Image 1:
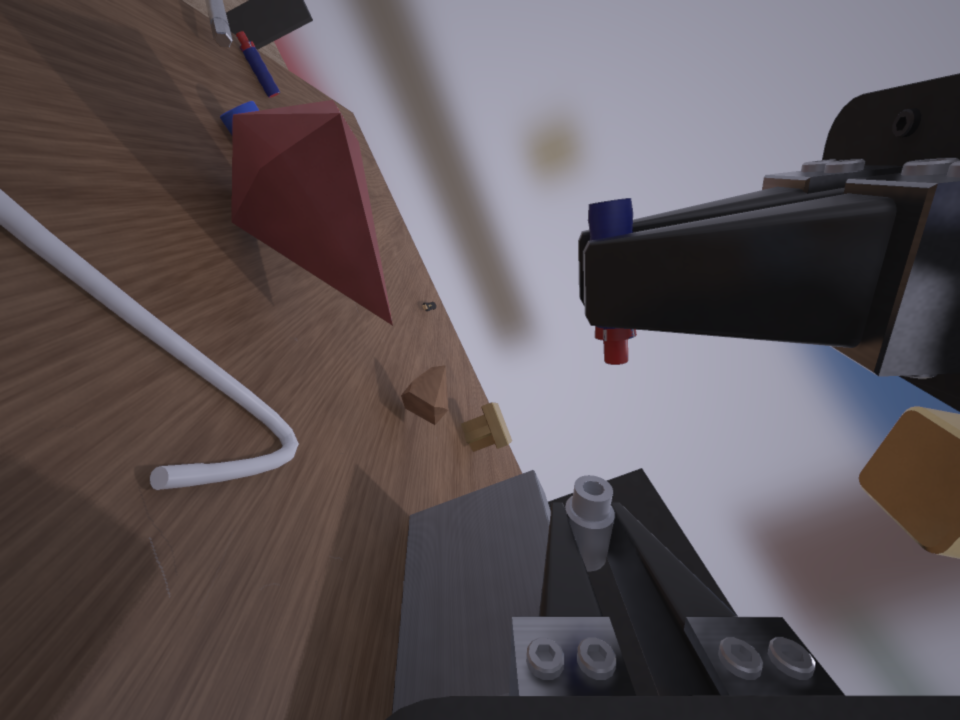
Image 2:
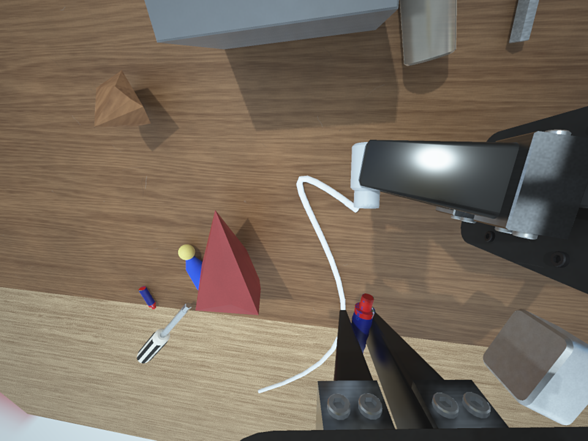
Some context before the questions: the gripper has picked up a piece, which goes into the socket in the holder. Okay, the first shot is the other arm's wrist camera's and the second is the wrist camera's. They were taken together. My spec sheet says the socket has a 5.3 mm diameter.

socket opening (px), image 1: (593, 487)
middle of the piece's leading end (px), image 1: (616, 361)
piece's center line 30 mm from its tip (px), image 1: (610, 214)
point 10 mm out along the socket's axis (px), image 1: (598, 456)
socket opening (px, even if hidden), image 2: (366, 207)
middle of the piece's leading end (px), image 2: (368, 296)
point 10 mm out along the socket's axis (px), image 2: (365, 232)
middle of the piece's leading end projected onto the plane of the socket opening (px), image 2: (372, 207)
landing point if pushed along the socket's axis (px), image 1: (594, 494)

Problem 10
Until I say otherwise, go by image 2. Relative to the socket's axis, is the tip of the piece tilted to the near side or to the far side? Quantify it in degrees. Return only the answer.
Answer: near side, 6°

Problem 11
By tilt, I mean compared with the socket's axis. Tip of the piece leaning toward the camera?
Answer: Yes

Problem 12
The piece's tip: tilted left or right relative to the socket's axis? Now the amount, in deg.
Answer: right, 10°

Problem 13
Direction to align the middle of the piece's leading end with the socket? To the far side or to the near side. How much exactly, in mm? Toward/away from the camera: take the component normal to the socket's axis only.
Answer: near side, 0.8 mm

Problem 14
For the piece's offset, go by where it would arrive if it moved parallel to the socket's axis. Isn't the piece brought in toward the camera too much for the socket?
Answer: No

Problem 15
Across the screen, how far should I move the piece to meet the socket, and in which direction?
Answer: 2.4 mm to the left

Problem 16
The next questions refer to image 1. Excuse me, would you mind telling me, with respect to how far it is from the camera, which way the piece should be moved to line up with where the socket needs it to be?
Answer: Farther from the camera

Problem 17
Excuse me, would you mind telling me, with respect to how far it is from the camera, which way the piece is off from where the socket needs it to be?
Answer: Too near the camera
